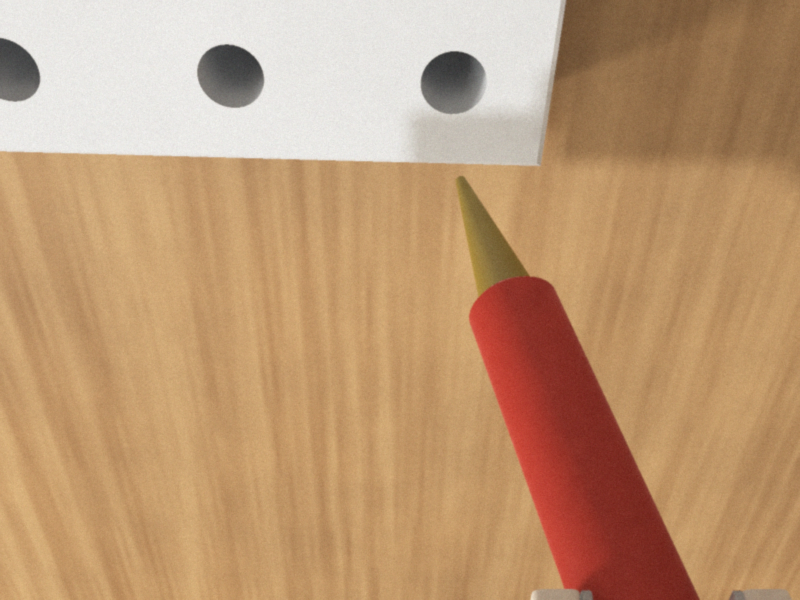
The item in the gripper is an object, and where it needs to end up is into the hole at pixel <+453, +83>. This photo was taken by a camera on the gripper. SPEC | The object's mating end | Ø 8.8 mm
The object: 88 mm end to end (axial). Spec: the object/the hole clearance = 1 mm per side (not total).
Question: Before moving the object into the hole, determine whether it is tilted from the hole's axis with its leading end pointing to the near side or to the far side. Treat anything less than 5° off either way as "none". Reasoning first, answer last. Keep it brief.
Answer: If it were straight, the object would be seen about 30° from end-on
It's seen about 42° from end-on
Its rear end leans 42 - 30 = 12° to the far side, so its leading end points to the near side
Answer: Near side
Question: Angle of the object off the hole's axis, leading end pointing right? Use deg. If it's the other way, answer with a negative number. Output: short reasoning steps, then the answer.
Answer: Leading end at (460, 180)
50 mm back along its center line: (562, 428)
If it were straight, that would be at (484, 392)
The difference has a component of 74.8 px right
At about 8.3 px/mm, that's 74.8 / 8.3 = 9.0 mm
Its rear end leans asin(9.0 / 50) = 10° that way, so its leading end points left
Answer: -10
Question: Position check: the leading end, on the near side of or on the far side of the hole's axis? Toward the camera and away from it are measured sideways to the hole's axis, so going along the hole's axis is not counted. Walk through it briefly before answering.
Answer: Leading end at (460, 180), hole at (453, 83)
Gap along the axis ≈ 6.8 mm
Pushed straight in, it lands at (458, 160)
Its miss has a component of 77.0 px to the far side
Scale that way ≈ 5.5 px/mm
Offset = 77.0 / 5.5 = 14.0 mm
Answer: Far side
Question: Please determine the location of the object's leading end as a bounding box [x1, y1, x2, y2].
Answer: [455, 175, 465, 184]
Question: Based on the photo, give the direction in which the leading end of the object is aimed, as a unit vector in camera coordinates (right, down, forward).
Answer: [-0.21, -0.72, 0.66]
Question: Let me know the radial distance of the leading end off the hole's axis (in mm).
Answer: 14.0 mm
